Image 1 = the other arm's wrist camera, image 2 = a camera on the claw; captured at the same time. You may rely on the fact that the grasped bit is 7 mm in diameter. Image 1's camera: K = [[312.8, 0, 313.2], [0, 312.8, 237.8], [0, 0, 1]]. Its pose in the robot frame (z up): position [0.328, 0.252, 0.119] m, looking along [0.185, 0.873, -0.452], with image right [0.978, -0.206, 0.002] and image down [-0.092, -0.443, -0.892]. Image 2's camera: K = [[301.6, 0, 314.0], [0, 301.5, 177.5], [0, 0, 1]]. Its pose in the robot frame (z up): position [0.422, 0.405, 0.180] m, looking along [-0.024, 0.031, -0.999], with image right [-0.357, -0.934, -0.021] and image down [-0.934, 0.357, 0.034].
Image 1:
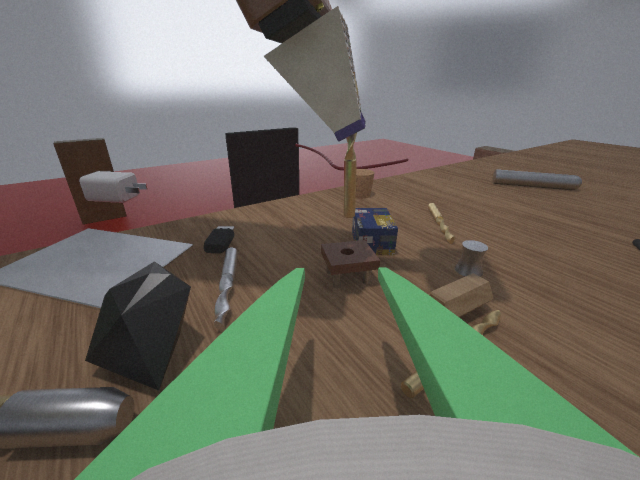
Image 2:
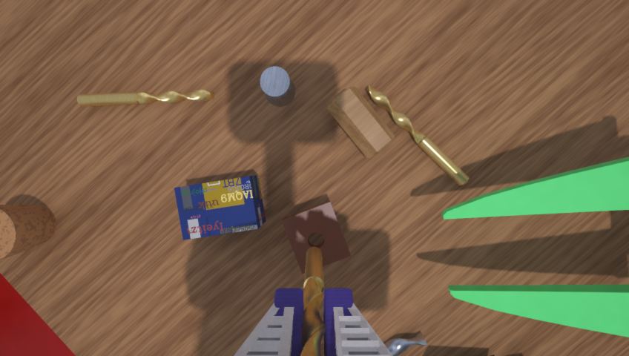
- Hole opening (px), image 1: (347, 251)
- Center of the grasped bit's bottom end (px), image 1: (349, 216)
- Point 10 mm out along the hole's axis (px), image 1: (348, 237)
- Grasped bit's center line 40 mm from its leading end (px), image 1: (350, 149)
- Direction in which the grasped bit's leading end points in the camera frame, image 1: [0.04, 0.88, 0.46]
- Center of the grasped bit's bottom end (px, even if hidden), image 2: (314, 253)
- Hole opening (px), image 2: (315, 240)
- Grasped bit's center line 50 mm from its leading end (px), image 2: (313, 309)
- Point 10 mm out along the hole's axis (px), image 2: (315, 245)
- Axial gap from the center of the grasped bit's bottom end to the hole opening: 24.8 mm
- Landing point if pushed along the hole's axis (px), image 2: (315, 240)
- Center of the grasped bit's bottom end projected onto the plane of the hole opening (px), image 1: (347, 251)

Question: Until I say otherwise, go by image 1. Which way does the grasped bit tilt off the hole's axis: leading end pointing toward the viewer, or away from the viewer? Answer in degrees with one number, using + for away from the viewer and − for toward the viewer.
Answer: 1

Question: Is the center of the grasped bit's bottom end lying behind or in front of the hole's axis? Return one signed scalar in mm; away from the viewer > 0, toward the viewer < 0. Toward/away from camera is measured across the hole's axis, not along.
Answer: 0.4

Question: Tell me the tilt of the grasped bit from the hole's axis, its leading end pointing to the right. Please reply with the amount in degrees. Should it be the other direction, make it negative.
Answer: 2

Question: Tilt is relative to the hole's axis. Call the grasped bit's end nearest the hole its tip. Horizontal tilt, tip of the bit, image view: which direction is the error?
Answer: Right

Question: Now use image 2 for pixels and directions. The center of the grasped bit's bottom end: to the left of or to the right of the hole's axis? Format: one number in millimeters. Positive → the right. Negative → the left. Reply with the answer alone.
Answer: -0.4

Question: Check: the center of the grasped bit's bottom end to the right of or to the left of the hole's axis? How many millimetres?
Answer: Left, 0.4 mm

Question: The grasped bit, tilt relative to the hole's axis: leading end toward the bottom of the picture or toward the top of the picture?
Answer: Up

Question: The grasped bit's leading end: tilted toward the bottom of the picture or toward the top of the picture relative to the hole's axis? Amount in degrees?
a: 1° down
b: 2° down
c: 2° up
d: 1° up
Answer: c
